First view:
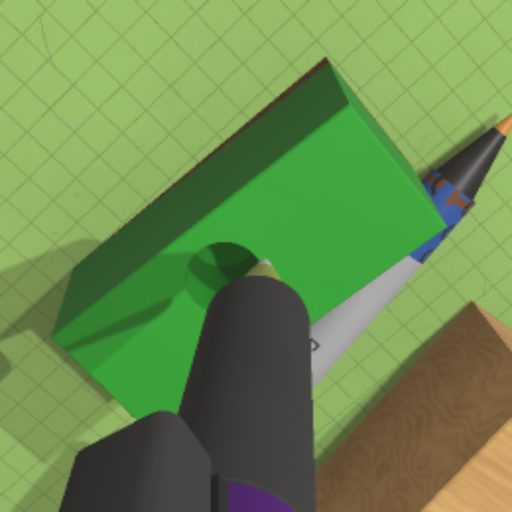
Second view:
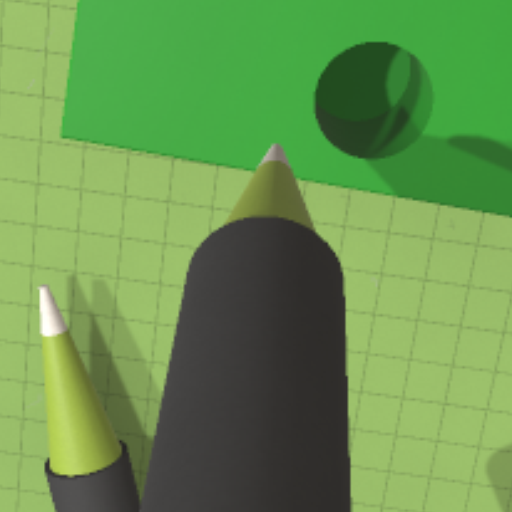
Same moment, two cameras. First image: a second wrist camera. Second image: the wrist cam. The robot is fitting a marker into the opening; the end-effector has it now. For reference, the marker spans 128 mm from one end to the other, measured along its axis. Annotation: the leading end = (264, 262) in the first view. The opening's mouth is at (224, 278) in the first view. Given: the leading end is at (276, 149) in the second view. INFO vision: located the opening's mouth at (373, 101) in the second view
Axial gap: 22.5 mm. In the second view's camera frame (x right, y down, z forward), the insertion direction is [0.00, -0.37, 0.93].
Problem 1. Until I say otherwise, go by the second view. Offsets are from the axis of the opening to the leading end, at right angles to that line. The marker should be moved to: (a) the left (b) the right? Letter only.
b

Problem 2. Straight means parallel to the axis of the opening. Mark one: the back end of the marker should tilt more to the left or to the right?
right

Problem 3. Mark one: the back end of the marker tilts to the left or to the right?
left

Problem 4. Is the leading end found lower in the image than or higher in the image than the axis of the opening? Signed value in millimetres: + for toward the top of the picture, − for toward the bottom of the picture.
-2.5

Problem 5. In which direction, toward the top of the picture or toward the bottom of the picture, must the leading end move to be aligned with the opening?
up

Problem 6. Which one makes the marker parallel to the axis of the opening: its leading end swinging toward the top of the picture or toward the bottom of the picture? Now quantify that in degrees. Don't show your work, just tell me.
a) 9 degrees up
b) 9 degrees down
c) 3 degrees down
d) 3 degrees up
b
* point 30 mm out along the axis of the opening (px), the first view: (225, 336)
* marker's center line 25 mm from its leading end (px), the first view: (260, 297)
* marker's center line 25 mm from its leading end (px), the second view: (270, 225)
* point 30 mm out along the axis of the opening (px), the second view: (395, 145)
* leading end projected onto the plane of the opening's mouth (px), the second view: (272, 116)
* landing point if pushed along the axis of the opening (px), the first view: (260, 224)
